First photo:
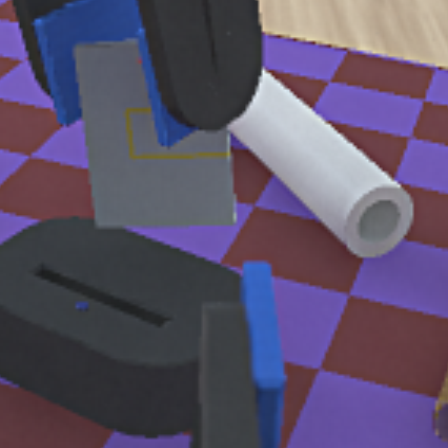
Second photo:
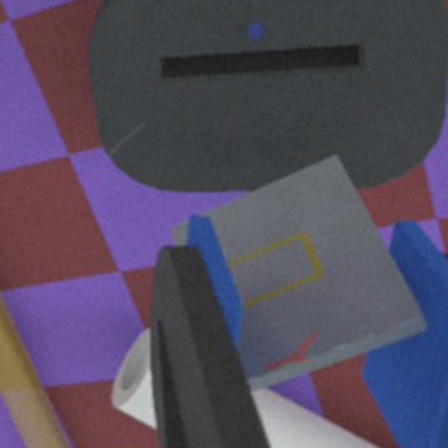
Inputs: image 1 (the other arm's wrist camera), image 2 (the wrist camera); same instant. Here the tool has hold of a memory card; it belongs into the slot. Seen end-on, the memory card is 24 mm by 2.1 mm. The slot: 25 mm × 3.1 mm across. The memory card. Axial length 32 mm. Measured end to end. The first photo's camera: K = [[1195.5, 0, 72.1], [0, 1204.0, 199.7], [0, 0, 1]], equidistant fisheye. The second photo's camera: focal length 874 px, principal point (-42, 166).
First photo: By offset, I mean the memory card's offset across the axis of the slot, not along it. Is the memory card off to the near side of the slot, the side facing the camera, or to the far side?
far

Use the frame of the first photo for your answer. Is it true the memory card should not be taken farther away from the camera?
Yes

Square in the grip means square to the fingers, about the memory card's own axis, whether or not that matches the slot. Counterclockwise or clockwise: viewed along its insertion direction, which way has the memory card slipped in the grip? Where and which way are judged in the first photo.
It has slipped counterclockwise in the grip.

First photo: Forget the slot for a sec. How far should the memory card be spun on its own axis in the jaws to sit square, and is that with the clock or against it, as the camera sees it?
32 degrees with the clock

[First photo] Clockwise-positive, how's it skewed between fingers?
-32°

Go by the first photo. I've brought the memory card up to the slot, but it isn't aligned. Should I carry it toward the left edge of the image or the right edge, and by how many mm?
The left edge, 10.1 mm

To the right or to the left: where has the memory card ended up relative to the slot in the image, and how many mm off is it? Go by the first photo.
To the right, 10.1 mm

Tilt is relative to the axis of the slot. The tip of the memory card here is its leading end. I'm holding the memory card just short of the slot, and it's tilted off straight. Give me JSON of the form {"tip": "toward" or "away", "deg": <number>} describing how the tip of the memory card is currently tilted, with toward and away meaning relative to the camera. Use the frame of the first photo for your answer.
{"tip": "toward", "deg": 6}

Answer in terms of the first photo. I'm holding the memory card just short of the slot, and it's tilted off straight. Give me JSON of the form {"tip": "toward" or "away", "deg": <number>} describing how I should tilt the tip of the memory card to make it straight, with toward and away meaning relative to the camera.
{"tip": "away", "deg": 6}

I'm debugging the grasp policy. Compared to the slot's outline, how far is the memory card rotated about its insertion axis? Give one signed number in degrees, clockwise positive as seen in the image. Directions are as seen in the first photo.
-21°

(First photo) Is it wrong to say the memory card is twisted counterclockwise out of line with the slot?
No

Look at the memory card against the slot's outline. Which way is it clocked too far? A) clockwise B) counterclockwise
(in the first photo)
B

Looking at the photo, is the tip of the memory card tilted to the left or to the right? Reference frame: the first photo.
To the right.
